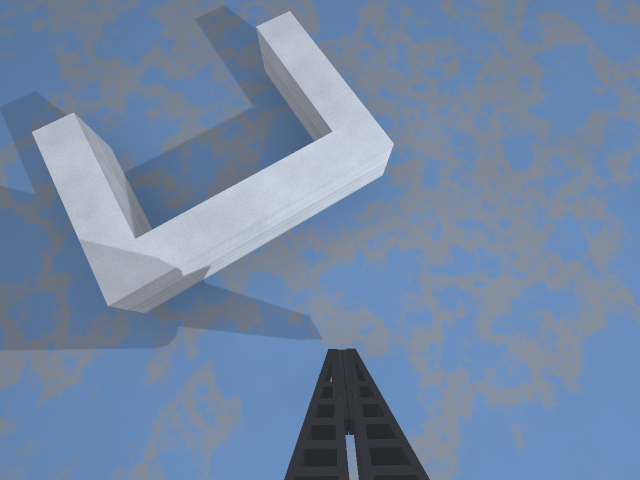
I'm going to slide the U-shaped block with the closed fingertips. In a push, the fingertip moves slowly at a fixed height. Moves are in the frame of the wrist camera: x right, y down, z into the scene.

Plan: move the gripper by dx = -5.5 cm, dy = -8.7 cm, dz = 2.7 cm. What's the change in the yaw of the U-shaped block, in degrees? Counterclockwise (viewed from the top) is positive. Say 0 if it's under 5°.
0

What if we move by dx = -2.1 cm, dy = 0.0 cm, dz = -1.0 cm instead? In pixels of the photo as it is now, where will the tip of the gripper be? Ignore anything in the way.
(295, 363)

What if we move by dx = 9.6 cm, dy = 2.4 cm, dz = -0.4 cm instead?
(548, 410)
